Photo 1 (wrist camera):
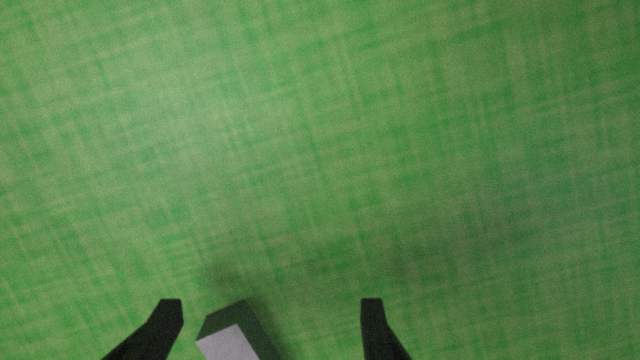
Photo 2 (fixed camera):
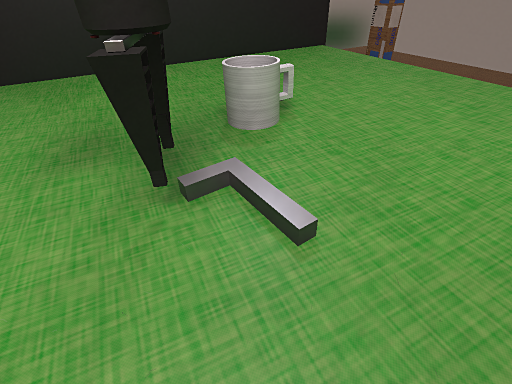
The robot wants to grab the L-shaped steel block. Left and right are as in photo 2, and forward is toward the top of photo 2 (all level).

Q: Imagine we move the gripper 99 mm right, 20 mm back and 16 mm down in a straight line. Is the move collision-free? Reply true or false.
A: false
